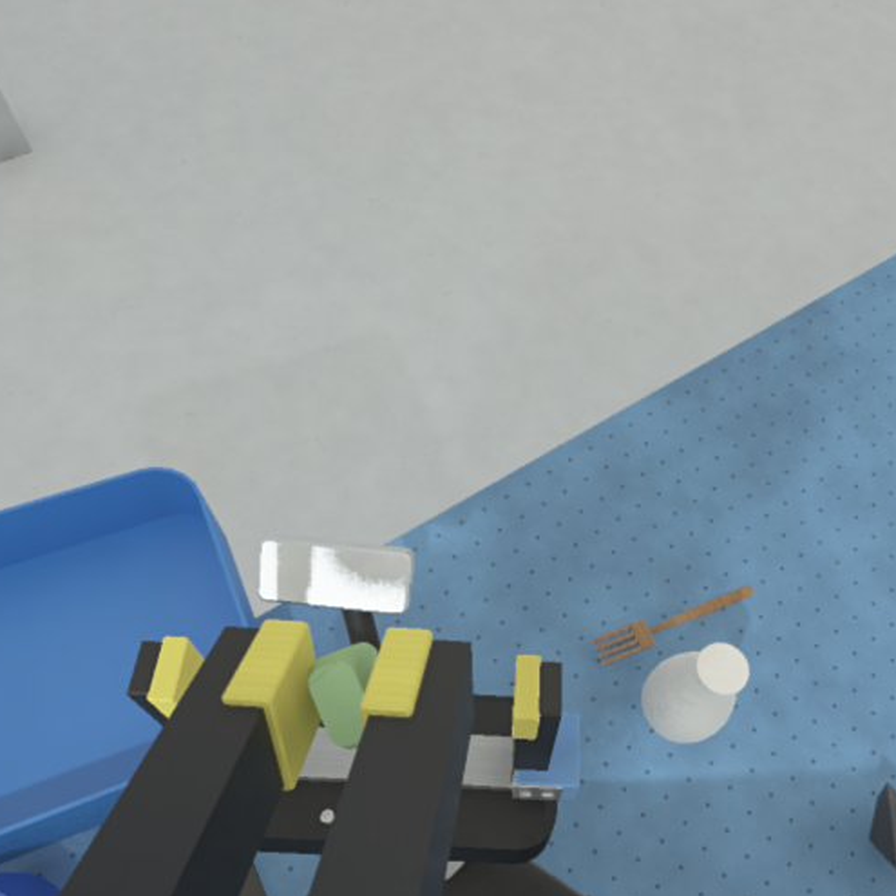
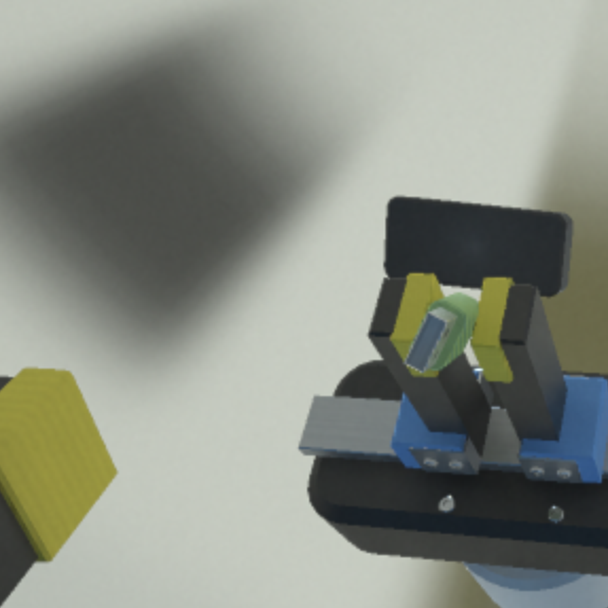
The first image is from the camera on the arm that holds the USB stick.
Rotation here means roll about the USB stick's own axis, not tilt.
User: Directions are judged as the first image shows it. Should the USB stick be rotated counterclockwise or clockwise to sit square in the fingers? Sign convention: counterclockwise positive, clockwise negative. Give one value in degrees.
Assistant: -25.0
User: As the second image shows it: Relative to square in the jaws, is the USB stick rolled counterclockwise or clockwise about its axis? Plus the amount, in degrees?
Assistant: 25.0 degrees clockwise
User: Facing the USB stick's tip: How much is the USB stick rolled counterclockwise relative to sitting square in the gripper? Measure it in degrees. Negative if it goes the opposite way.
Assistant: -25.0
